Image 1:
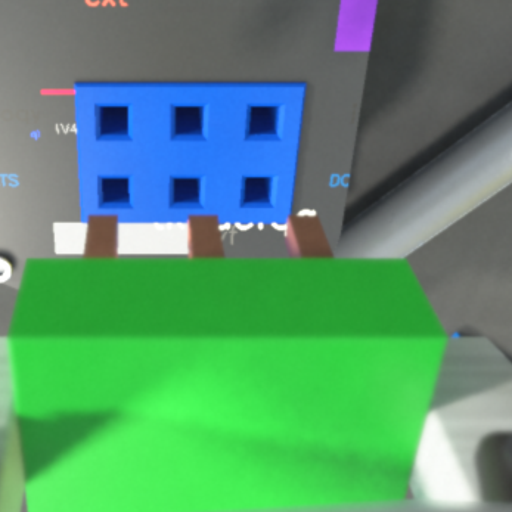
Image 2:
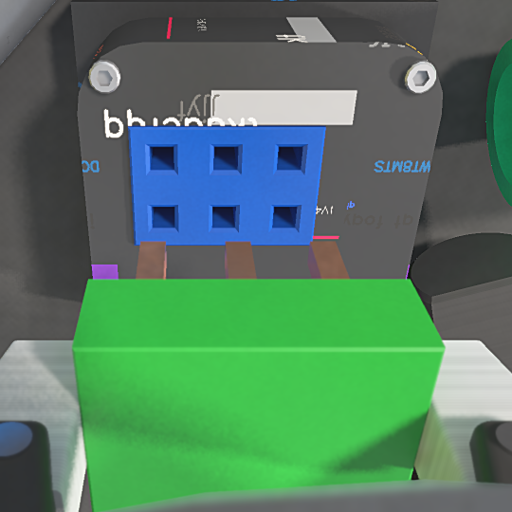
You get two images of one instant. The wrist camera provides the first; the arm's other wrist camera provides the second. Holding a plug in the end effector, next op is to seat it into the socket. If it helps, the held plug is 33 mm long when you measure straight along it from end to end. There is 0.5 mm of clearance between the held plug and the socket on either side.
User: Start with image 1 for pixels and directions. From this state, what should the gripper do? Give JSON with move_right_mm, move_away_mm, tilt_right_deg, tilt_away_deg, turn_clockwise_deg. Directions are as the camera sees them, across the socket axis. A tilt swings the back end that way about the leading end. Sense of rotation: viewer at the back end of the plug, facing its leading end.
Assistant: {"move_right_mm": 0.1, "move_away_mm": 0.0, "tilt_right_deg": 0, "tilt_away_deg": 0, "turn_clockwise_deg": 0}
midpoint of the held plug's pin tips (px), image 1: x=200, y=270
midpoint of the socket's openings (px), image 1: x=188, y=158
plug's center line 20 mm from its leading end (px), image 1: x=210, y=367
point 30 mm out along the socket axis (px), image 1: x=198, y=246
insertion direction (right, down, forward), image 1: [0.00, -0.57, 0.82]
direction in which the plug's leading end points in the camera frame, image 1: [0.00, -0.58, 0.82]
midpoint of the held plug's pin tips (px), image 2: x=235, y=288
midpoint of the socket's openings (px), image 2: x=225, y=190
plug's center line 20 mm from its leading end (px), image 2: x=244, y=371
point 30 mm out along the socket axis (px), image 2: x=233, y=267
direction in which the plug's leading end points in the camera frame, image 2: [0.00, -0.58, 0.82]
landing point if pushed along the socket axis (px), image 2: x=225, y=190
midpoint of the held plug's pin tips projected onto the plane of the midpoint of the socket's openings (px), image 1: x=187, y=158
